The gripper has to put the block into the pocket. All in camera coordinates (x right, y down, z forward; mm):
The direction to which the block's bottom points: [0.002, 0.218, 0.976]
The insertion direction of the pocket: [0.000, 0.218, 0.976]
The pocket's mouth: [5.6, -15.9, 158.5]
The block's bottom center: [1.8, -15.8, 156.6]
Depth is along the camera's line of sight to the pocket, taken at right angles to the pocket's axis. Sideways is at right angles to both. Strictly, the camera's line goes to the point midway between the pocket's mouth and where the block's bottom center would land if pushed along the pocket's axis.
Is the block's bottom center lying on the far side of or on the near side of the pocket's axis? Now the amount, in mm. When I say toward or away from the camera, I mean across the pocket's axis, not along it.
1 mm to the near side

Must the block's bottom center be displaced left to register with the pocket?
No

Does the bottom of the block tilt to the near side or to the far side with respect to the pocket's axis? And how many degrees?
0 degrees
